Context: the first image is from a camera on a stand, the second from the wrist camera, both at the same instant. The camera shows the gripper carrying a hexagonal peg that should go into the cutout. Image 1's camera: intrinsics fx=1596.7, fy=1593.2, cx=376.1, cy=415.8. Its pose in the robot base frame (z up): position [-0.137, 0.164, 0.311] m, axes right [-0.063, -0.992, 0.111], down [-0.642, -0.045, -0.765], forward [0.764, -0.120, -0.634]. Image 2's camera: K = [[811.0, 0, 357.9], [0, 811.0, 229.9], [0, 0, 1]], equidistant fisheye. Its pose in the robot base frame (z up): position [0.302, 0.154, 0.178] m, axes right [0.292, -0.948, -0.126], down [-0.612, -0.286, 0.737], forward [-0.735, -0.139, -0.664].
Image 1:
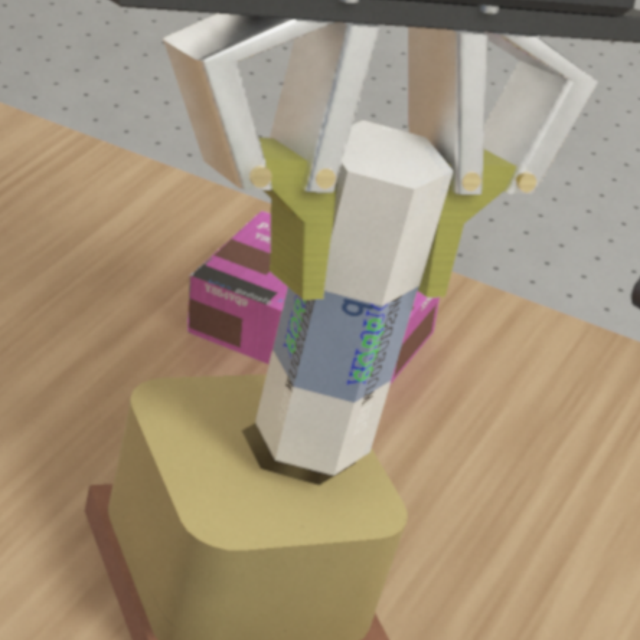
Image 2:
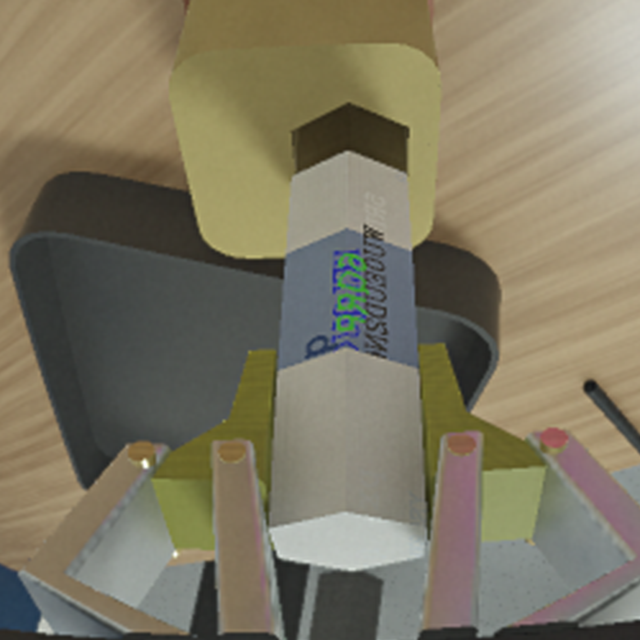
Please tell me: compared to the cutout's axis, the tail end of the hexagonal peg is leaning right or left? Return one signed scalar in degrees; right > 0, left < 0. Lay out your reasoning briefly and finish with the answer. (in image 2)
Tip at [350, 198]
50 mm back along its center line: [349, 386]
If it were straight, that would be at [355, 386]
The difference has a component of 5.7 px left
At about 5.25 px/mm, that's 5.7 / 5.25 = 1.1 mm
Its tail end leans asin(1.1 / 50) = 1° that way, so its tip points right
Answer: -1
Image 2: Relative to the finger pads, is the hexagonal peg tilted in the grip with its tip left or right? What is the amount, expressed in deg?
1° right
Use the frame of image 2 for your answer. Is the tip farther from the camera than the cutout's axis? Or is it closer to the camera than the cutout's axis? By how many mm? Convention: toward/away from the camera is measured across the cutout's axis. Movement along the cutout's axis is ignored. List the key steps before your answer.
Image 2: tip at [350, 198], cutout at [350, 154]
Image 1: tip at [312, 436], cutout at [298, 446]
Let g be the gap along the axis, d the offset away from image 2's camera, and s the offset to the right in image 2
s ≈ -0.4 mm
In image 2 it looks 10.2 mm out along the axis: 0.67 g + 0.74 d = 10.2
In image 1 it looks 3.4 mm out along the axis: 0.8 g - 0.52 d + 0.3 s = 3.4
Solving: g = 8.4 mm, d = 6.2 mm
Answer: 6.2 mm farther
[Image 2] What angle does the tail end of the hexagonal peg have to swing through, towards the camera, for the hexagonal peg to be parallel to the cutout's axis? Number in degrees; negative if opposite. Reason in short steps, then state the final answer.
If it were straight, the hexagonal peg would be seen about 46° from end-on
It's seen about 46° from end-on
Its tail end leans 46 - 46 = 0°
Answer: 0
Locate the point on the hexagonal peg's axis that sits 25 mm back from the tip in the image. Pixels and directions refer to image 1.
[333, 358]
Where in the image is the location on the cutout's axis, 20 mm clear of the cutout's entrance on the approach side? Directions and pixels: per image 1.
[316, 385]
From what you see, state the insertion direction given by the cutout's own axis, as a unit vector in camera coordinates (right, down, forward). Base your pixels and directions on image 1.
[-0.25, 0.78, 0.57]
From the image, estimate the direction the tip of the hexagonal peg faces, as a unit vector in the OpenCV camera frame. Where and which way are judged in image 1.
[-0.23, 0.78, 0.58]
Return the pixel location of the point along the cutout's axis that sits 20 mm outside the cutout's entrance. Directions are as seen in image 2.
[352, 216]
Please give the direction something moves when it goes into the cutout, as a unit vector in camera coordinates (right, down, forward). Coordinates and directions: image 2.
[-0.02, -0.74, 0.67]
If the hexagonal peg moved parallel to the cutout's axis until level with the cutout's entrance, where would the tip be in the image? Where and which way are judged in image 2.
[349, 173]
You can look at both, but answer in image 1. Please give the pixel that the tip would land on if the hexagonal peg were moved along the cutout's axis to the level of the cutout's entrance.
[305, 462]
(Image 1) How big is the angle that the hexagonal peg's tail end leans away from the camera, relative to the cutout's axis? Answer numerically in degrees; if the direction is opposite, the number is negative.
-1
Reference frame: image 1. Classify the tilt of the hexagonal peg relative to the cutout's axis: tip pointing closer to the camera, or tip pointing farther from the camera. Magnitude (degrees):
1° farther
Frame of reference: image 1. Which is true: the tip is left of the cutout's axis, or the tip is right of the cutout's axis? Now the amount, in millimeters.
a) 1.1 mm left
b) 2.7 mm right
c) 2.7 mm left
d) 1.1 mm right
b
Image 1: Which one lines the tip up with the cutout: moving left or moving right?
Left
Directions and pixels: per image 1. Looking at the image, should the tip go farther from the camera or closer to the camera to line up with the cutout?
Farther
